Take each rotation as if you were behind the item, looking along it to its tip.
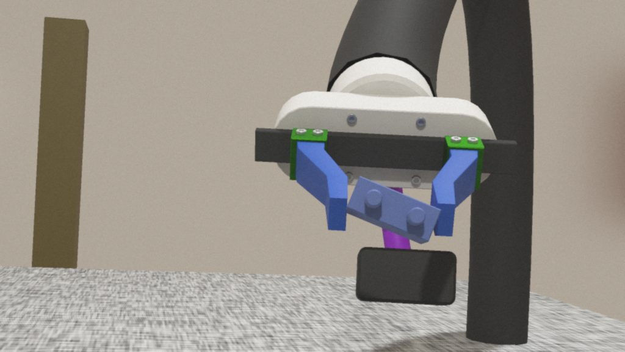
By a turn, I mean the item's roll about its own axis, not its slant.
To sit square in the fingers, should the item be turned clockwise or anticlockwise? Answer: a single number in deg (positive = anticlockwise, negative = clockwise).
-19.7

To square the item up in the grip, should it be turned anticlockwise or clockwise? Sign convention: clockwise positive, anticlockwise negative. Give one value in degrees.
19.7
